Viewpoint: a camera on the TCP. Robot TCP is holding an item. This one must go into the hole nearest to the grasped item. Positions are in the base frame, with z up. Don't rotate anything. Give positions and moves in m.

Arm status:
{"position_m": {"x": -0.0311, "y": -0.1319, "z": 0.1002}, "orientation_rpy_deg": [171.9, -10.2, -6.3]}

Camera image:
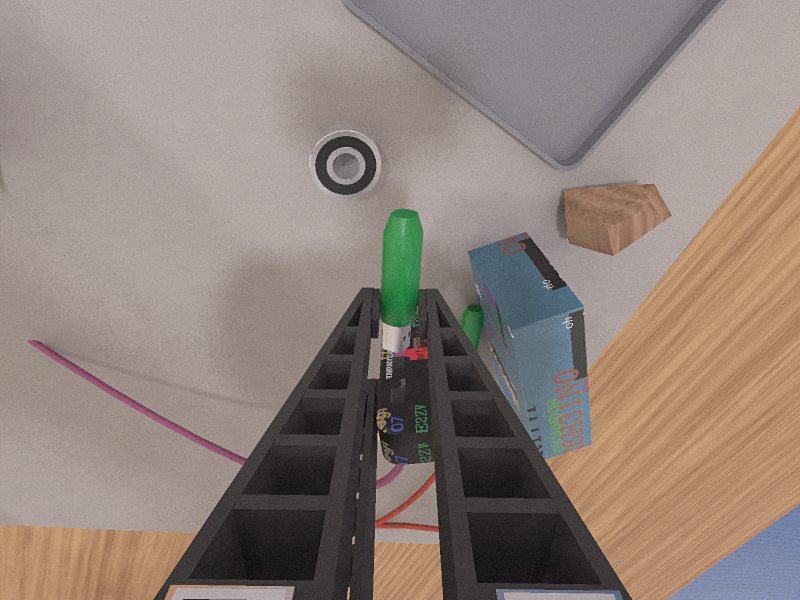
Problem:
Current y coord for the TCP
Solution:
-0.1319 m
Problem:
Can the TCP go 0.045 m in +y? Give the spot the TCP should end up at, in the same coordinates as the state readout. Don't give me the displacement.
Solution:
{"x": -0.0311, "y": -0.0869, "z": 0.1002}
